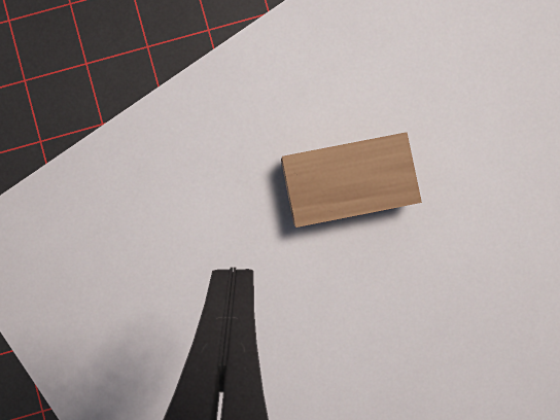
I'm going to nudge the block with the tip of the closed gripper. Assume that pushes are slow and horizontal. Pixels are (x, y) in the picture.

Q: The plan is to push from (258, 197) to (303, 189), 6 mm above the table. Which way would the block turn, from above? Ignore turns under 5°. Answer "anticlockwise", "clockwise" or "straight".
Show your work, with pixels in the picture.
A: In the picture, it goes mostly right.
The center of mass is at (348, 180).
The push's line passes through the center of mass.
Pushing right, through the center of mass, slides it with almost no turn.
Answer: straight
